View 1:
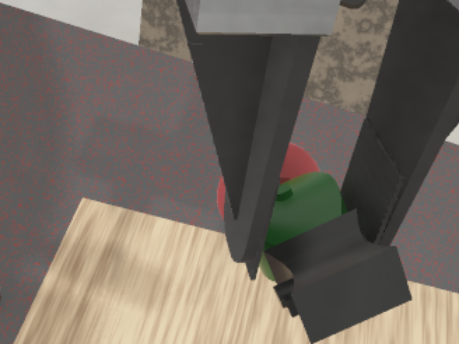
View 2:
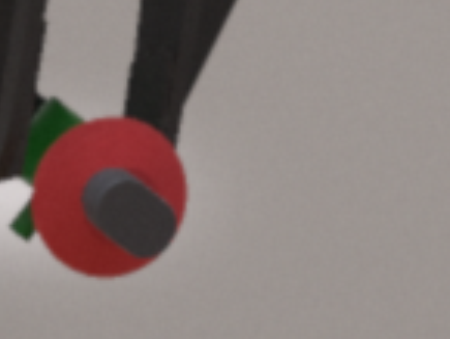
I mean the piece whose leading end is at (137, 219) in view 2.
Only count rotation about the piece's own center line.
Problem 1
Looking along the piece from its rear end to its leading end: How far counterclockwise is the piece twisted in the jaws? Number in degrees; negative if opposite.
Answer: +26
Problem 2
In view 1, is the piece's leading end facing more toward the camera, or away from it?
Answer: Away
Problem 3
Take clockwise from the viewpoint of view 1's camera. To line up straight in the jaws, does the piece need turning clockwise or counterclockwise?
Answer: Clockwise
